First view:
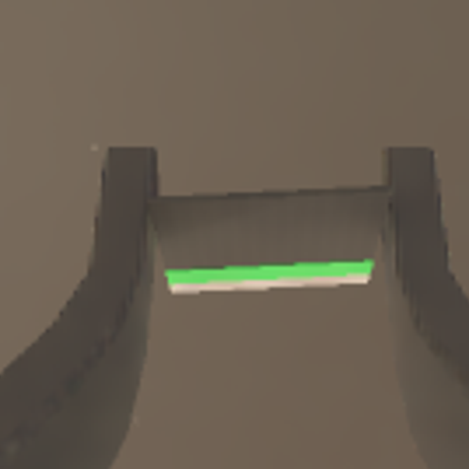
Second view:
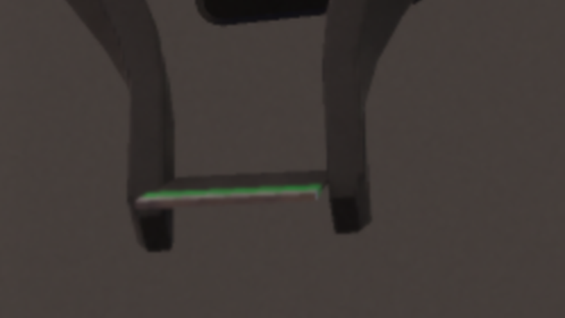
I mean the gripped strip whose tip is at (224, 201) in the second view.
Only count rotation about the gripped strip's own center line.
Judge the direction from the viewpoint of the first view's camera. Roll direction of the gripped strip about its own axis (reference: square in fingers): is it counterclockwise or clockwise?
counterclockwise
